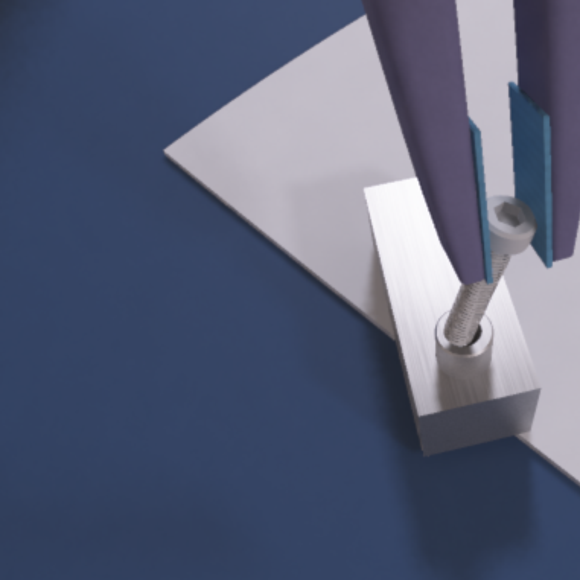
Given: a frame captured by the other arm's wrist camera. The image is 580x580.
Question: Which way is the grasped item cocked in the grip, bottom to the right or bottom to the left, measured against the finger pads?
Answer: Left
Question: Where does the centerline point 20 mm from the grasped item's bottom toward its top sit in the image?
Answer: (486, 267)
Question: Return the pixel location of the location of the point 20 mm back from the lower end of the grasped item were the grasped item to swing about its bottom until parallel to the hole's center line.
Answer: (457, 272)
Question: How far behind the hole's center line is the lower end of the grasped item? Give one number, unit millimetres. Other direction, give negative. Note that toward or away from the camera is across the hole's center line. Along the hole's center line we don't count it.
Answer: -2.0
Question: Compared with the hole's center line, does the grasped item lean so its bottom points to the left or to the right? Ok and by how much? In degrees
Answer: 14.0° left
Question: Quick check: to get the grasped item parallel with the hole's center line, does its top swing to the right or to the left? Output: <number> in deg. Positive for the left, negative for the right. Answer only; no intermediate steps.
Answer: 14.0
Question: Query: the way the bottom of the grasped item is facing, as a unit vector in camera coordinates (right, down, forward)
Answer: [-0.22, 0.55, 0.80]
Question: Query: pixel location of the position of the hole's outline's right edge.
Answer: (482, 330)
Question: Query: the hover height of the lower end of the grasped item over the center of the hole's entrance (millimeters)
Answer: 2.3
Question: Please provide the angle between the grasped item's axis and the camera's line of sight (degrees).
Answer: 36.9
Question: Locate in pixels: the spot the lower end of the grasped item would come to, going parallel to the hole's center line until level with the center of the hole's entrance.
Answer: (457, 339)
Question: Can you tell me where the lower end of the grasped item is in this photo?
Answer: (457, 333)
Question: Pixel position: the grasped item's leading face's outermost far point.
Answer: (457, 321)
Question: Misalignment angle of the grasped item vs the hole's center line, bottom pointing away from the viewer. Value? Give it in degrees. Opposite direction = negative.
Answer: -4.5
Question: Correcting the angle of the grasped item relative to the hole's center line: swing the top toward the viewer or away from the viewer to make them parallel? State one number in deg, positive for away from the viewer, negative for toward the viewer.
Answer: -4.5
